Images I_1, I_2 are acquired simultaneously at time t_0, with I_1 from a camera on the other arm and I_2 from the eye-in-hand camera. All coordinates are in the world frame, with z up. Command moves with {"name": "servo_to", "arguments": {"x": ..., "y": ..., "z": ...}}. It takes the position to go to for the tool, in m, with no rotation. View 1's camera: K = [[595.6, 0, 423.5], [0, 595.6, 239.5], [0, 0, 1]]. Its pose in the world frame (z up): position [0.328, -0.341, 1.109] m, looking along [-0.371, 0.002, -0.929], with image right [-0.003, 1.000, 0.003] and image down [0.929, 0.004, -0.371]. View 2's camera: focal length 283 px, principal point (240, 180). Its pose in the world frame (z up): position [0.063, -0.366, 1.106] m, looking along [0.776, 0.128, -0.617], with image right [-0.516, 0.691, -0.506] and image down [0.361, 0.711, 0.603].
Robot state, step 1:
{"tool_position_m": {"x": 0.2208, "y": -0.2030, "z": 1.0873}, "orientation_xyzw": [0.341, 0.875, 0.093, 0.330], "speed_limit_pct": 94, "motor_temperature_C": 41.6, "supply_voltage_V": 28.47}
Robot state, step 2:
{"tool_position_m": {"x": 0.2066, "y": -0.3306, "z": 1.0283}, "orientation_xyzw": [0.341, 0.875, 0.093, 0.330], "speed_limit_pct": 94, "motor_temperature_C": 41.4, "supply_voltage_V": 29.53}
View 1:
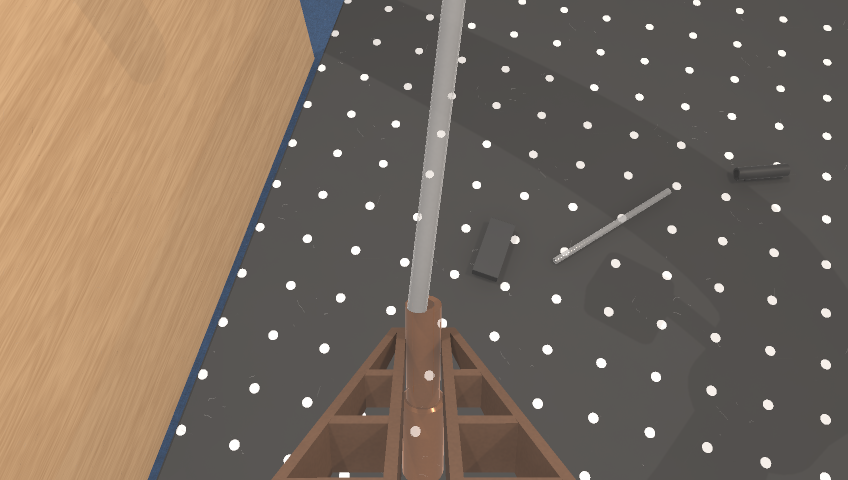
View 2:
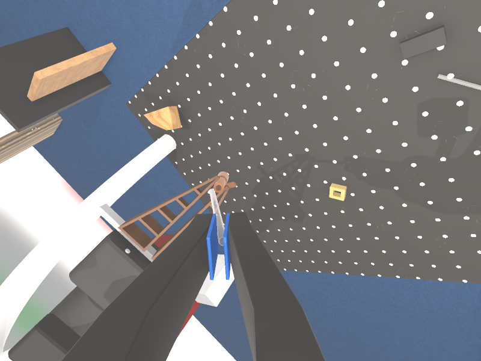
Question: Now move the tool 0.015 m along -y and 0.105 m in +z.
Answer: {"name": "servo_to", "arguments": {"x": 0.2066, "y": -0.3456, "z": 1.1333}}
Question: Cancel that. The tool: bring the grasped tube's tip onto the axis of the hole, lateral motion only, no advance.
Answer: {"name": "servo_to", "arguments": {"x": 0.2019, "y": -0.3289, "z": 1.0239}}
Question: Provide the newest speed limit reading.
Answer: 94%
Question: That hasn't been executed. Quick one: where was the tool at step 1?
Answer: {"x": 0.2208, "y": -0.2030, "z": 1.0873}
